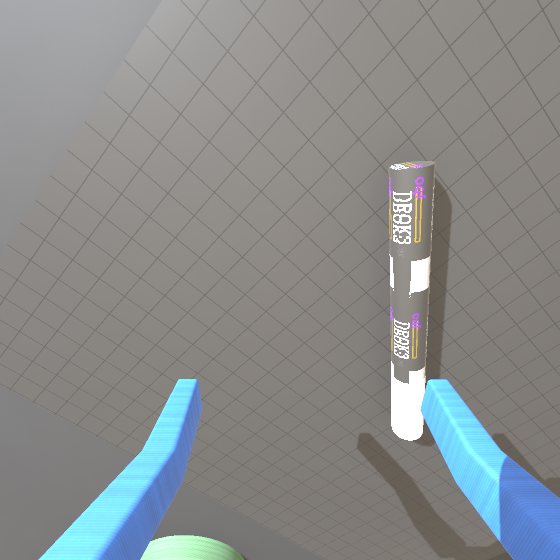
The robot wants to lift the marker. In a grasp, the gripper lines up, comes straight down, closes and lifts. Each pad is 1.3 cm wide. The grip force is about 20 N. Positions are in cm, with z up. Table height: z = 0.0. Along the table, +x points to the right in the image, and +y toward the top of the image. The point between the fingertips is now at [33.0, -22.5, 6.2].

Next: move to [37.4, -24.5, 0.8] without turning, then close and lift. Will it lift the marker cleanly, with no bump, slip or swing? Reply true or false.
true

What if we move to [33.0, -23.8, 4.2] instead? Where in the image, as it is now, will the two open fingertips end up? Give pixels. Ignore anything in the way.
[216, 380] and [395, 380]

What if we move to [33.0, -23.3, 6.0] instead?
[204, 410] and [416, 411]

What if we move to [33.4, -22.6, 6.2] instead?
[215, 398] and [437, 399]
